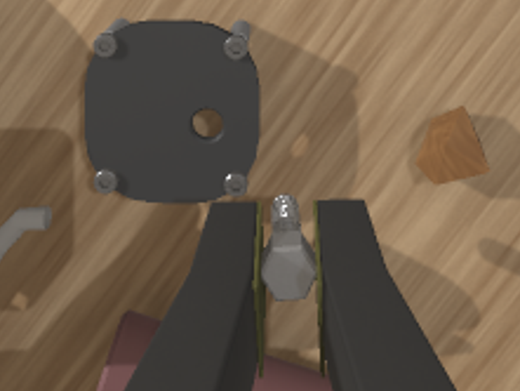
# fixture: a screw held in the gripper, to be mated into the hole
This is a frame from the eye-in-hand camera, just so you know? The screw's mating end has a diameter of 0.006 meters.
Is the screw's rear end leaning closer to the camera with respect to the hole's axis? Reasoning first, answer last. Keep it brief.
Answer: Tip at (285, 207)
20 mm back along its center line: (288, 255)
If it were straight, that would be at (283, 265)
The difference has a component of 10.0 px closer to the camera
At about 5.2 px/mm, that's 10.0 / 5.2 = 1.9 mm
Its rear end leans asin(1.9 / 20) = 5° that way, so its tip points farther from the camera
Answer: yes
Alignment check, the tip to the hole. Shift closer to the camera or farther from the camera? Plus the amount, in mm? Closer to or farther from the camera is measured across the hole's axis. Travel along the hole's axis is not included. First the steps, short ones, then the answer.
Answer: Tip at (285, 207), hole at (207, 125)
Gap along the axis ≈ 14.8 mm
Pushed straight in, it lands at (286, 173)
Its miss has a component of 33.3 px farther from the camera
Scale that way ≈ 4.09 px/mm
Offset = 33.3 / 4.09 = 8.1 mm
Answer: closer, 8.1 mm
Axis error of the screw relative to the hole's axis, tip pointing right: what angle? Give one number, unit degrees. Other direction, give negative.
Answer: -1
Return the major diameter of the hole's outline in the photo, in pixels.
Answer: 31 px
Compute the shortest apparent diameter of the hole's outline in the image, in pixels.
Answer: 30 px
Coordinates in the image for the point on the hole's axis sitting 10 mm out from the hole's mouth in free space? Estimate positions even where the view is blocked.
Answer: (201, 144)
